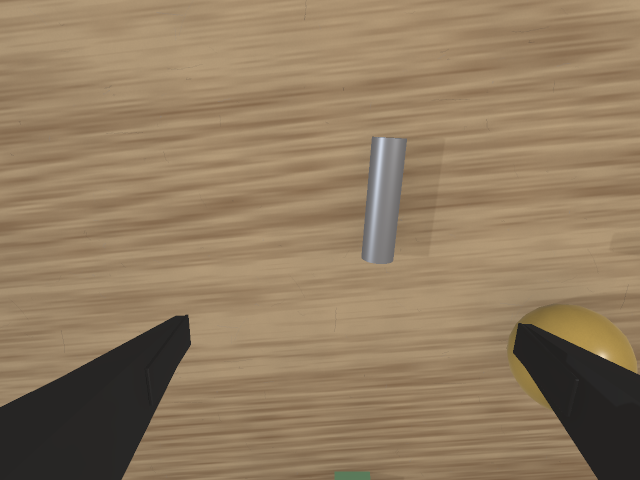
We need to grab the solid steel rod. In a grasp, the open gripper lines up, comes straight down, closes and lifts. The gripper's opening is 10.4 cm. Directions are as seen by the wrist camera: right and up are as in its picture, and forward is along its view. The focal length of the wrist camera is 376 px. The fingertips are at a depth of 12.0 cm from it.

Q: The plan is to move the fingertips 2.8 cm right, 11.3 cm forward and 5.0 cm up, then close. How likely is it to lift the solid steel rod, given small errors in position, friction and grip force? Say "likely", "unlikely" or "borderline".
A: borderline

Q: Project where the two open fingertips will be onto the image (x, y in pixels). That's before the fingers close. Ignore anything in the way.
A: (297, 205) and (465, 209)

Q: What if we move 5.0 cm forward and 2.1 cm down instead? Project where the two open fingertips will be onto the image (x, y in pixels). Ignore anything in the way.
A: (227, 350) and (457, 356)

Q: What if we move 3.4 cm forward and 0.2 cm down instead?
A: (218, 314) and (472, 320)
